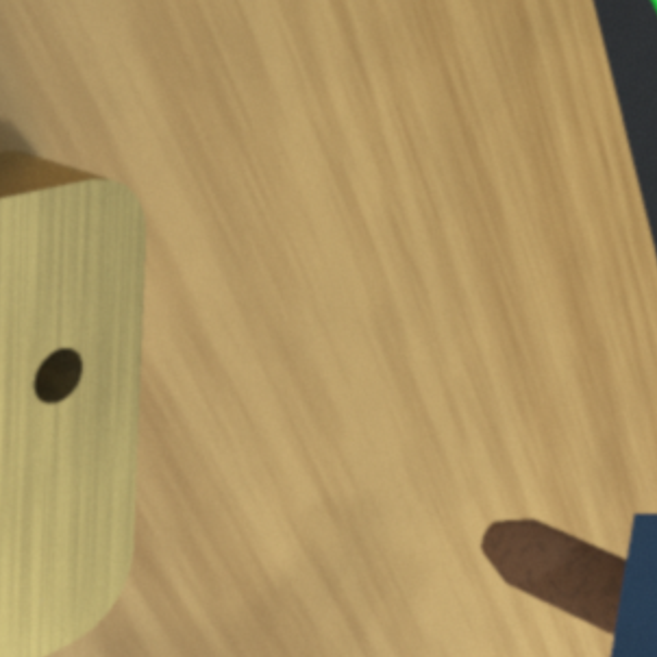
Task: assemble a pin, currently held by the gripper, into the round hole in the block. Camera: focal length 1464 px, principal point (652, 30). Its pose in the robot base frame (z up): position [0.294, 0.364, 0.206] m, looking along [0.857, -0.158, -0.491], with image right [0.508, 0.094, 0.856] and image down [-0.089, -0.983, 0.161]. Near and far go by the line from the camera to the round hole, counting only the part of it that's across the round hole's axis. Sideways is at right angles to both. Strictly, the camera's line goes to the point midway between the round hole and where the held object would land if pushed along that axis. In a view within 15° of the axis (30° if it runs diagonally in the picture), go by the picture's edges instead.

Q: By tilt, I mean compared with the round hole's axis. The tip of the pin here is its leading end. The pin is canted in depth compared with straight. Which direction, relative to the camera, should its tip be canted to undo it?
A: Toward the camera
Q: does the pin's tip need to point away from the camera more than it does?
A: no
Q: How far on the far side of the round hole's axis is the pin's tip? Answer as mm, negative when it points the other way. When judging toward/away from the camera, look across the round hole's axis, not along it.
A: 2.7
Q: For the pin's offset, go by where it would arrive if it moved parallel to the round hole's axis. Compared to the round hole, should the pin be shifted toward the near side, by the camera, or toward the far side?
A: Toward the near side, 2.7 mm.
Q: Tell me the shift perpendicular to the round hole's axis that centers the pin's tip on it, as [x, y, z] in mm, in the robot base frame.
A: [-3.6, -0.4, 0.0]
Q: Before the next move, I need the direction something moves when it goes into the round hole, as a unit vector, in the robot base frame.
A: [0.00, 0.00, -1.00]
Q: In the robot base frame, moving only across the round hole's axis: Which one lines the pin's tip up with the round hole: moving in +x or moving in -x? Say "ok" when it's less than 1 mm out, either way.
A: -x
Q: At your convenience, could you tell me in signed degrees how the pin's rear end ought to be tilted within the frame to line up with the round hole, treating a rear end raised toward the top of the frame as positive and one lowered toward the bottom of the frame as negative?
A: +2°
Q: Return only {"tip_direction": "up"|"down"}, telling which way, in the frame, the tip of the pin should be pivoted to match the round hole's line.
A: {"tip_direction": "down"}
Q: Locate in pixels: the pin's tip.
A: (493, 538)
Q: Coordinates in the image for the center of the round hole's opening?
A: (58, 375)
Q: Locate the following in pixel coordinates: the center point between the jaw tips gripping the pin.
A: (652, 587)
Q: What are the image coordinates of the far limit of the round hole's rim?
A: (78, 383)
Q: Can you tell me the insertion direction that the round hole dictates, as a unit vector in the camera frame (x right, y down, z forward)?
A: [-0.86, -0.16, 0.49]
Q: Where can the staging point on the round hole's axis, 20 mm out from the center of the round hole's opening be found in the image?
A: (145, 412)
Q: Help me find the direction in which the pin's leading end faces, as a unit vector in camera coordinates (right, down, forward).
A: [-0.80, -0.14, 0.58]
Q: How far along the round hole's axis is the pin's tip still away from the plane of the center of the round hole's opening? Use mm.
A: 82.6 mm
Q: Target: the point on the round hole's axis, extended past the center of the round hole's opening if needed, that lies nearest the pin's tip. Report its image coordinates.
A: (476, 552)
